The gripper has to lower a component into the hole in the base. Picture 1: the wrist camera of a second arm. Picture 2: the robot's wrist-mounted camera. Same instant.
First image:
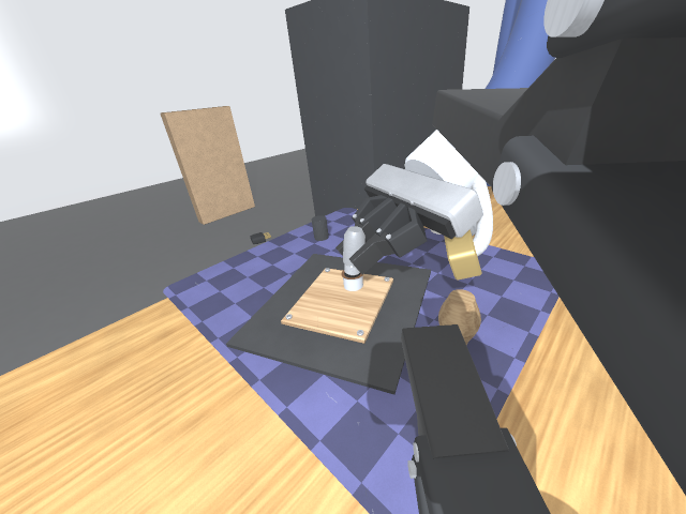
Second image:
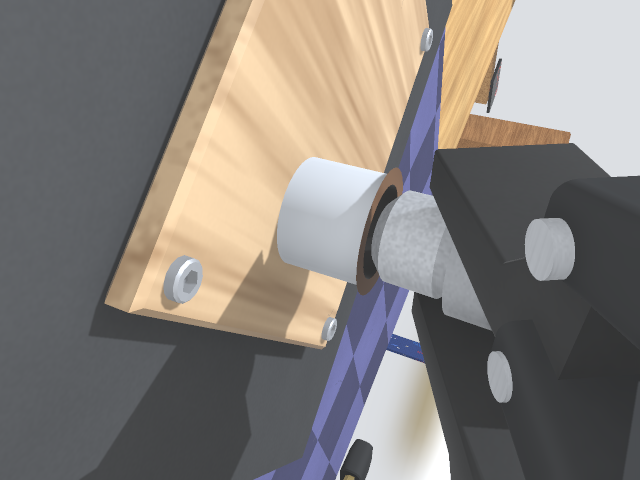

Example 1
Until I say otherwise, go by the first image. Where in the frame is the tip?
(352, 272)

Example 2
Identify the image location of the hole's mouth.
(352, 273)

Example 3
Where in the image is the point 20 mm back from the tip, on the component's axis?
(353, 255)

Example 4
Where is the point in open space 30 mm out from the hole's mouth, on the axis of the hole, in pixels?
(350, 247)

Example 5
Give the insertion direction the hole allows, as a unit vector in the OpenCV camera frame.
[0.07, 0.87, 0.49]

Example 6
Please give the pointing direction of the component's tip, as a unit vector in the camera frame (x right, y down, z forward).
[-0.07, 0.86, 0.50]

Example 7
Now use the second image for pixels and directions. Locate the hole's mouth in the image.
(381, 232)

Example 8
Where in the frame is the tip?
(386, 233)

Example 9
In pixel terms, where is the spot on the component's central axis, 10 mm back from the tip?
(441, 248)

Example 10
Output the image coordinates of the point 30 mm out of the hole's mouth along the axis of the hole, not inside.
(564, 282)

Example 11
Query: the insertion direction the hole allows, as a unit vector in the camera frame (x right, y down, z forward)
[-0.91, -0.26, 0.33]

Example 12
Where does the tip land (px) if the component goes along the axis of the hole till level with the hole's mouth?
(381, 231)

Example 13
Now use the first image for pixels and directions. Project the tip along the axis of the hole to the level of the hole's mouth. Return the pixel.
(352, 273)

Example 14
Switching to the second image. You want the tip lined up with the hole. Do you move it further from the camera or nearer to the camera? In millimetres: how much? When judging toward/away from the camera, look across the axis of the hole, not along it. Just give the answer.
0 mm

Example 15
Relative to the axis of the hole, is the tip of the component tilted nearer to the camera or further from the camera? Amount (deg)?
7.6° further

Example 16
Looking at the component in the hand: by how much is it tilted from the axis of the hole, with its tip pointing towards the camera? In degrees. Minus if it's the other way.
-7.6
